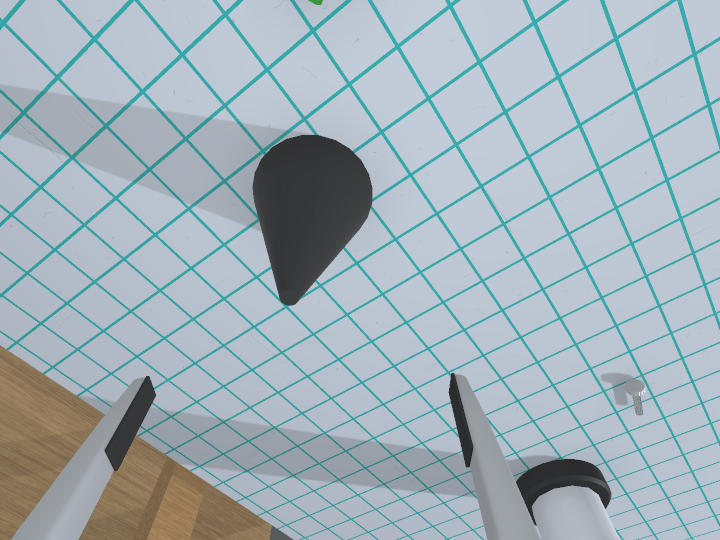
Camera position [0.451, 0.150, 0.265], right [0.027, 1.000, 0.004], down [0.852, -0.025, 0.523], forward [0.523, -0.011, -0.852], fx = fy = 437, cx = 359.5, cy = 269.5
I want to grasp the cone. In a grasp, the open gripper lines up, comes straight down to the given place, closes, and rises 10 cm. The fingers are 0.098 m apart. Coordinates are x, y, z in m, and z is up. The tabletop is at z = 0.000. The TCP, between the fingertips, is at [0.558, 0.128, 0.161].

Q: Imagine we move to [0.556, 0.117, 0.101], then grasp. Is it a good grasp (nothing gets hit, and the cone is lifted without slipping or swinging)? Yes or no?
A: Yes
